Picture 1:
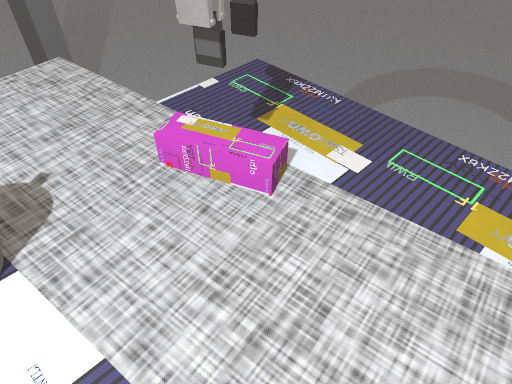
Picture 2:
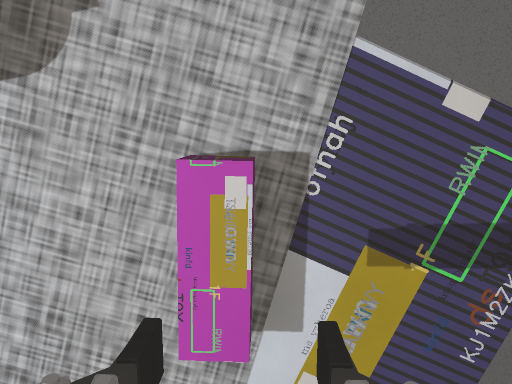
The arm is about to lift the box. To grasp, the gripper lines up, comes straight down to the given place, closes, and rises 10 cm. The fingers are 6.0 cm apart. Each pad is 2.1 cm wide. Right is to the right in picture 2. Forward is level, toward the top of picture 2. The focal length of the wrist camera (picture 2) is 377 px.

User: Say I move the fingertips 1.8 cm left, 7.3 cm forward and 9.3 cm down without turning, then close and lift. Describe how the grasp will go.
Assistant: It's held firmly, and lifts cleanly.
